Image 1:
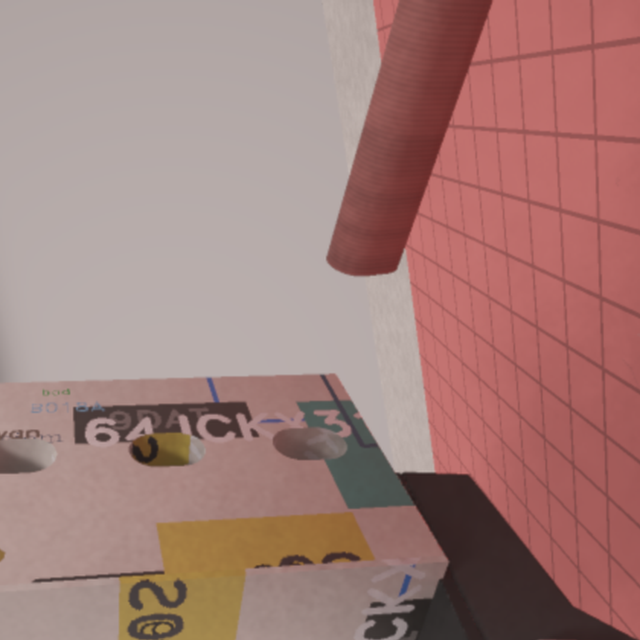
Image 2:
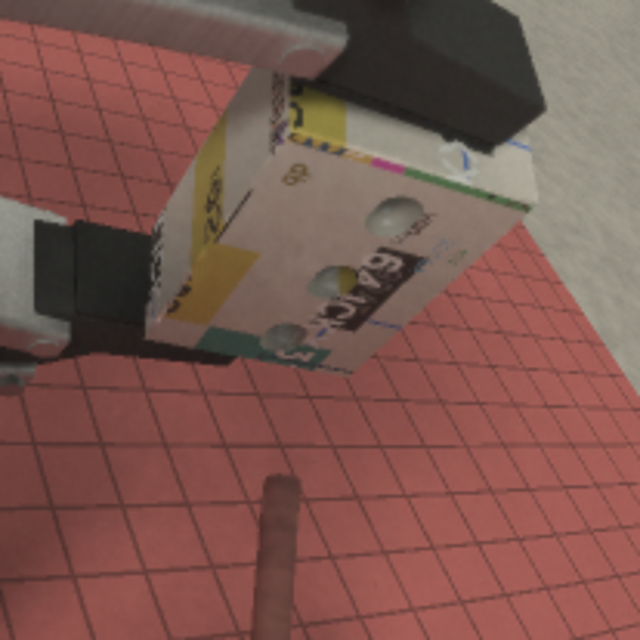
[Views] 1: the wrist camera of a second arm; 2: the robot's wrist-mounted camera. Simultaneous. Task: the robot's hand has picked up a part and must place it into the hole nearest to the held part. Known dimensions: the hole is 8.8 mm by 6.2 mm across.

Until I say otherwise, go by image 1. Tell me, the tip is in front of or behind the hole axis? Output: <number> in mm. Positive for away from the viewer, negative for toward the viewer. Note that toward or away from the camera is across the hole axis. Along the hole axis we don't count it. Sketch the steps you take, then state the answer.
Image 1: tip at (362, 262), hole at (309, 443)
Image 2: tip at (282, 483), hole at (283, 337)
Let g be the gap along the axis, d the offset away from image 1's camera, and s the offset to the right in image 1
s ≈ 1.6 mm
In image 1 it looks 18.8 mm out along the axis: 0.81 g + 0.58 d - 0.01 s = 18.8
In image 2 it looks -0.8 mm across the axis (right is positive): 0.66 d - 0.75 s = -0.8
Solving: g = 22.8 mm, d = 0.6 mm
Answer: 0.6
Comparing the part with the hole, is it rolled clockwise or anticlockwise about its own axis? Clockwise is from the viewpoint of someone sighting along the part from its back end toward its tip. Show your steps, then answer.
Across its tip, its midline runs from (330, 266) to (392, 258)
Matched to the hole, that would run from (326, 260) to (397, 264)
So it's rolled about 16° anticlockwise
Answer: Anticlockwise
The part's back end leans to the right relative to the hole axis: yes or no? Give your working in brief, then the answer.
Tip at (362, 262)
20 mm back along its center line: (431, 46)
If it were straight, that would be at (409, 40)
The difference has a component of 22.1 px to the right
At about 12.35 px/mm, that's 22.1 / 12.35 = 1.8 mm
Its back end leans asin(1.8 / 20) = 5° that way, so its tip points to the left
Answer: Yes
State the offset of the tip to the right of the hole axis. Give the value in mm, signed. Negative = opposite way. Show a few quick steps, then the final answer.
Tip at (362, 262), hole at (309, 443)
Gap along the axis ≈ 22.6 mm
Pushed straight in, it lands at (323, 443)
Its miss has a component of 13.7 px to the right
Scale that way ≈ 8.7 px/mm
Offset = 13.7 / 8.7 = 1.6 mm
Answer: 1.6
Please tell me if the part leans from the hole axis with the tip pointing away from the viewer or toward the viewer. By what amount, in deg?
Away, 4°
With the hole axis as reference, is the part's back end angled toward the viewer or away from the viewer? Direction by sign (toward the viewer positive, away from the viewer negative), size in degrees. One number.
4
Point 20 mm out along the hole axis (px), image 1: (340, 286)
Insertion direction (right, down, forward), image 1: [-0.05, 0.82, 0.57]
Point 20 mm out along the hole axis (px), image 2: (286, 462)
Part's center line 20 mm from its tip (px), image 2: (271, 621)
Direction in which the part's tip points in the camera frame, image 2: [0.00, -0.89, 0.45]
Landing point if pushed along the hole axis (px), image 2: (278, 342)
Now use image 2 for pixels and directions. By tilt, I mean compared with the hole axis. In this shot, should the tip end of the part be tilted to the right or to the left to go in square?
It should be tilted to the left.
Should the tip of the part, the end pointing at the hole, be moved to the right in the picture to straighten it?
No
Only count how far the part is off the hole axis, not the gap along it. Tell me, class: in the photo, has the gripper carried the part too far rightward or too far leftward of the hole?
It has carried it too far leftward.
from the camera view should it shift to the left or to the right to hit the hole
to the right
